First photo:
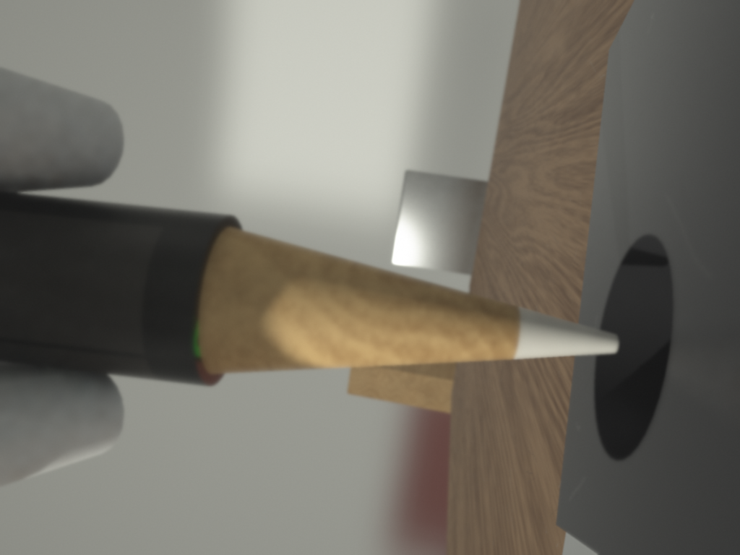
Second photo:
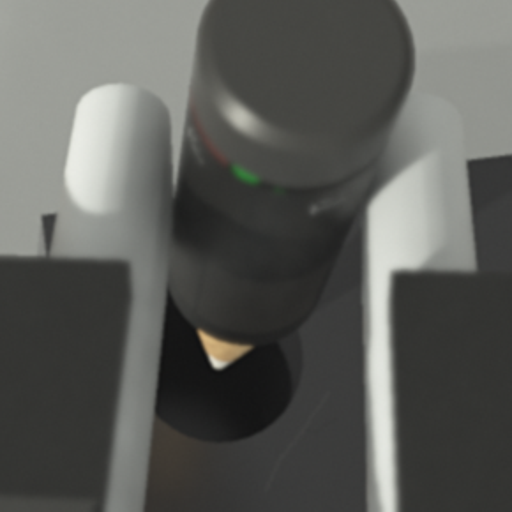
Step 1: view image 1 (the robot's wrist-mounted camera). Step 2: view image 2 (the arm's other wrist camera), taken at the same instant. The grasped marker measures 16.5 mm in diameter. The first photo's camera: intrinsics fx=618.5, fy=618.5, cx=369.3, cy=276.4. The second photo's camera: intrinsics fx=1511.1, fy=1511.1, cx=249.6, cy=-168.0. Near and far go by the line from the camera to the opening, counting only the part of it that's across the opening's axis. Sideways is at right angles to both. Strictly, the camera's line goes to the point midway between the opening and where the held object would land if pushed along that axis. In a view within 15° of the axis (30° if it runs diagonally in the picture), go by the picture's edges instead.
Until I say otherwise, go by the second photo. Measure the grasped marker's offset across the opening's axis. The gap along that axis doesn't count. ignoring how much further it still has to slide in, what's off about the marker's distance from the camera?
it's too close
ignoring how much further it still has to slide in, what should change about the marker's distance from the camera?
make it farther
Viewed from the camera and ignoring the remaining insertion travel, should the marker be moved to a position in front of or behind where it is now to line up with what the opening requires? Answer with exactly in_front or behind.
behind
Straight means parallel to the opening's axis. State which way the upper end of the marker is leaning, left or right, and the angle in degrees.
Left, 2 degrees
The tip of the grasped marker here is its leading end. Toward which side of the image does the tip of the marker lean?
Right
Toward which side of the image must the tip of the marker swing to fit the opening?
Left
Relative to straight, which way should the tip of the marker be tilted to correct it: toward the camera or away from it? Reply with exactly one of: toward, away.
toward
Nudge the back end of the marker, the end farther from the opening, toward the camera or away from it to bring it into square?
Away from it
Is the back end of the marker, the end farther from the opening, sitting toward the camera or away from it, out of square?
Toward the camera
